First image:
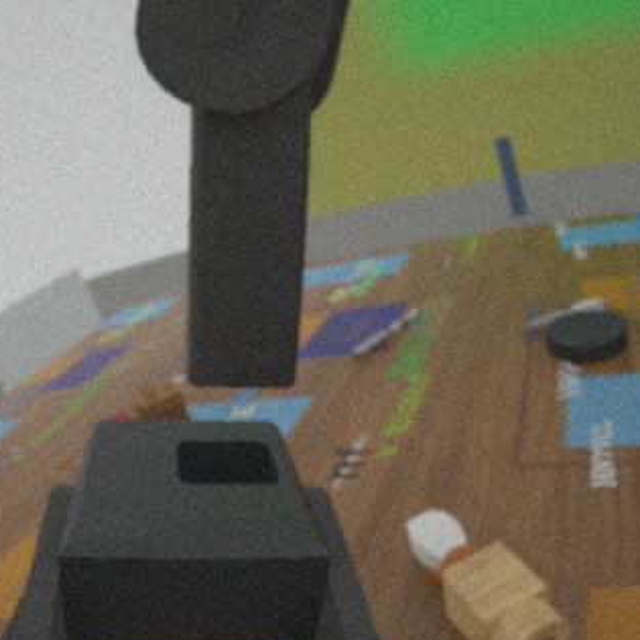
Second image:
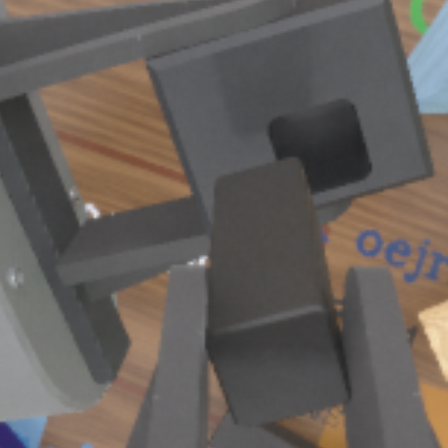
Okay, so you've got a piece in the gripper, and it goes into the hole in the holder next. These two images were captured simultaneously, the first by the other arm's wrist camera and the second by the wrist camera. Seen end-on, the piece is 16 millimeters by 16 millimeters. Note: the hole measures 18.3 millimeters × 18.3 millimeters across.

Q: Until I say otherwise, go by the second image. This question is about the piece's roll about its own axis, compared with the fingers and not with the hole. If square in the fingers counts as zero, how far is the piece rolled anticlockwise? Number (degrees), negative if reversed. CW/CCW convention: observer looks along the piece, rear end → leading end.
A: 17
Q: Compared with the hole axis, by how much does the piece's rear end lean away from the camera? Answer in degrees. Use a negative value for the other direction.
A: 0
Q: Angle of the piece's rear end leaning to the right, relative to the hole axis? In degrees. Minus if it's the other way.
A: 0
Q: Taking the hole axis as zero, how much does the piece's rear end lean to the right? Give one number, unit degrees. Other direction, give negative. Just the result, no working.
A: 0
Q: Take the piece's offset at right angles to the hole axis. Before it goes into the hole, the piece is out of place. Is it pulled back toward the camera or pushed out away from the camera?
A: Pushed out
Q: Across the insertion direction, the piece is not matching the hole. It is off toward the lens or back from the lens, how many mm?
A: Back from the lens, 1.2 mm.
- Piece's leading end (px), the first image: [237, 371]
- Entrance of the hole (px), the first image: [226, 461]
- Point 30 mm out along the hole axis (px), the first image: [234, 302]
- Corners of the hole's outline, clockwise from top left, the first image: [176, 440], [267, 441], [282, 484], [178, 484]
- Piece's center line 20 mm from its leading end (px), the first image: [243, 243]
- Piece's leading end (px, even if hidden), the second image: [267, 205]
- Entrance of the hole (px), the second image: [320, 149]
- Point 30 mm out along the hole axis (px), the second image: [334, 209]
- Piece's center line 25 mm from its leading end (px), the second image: [272, 269]
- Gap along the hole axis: 21.3 mm
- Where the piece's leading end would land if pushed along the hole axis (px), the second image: [264, 163]
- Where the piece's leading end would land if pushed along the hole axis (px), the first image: [230, 491]
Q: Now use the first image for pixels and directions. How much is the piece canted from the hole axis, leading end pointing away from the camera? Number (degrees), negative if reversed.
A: 0
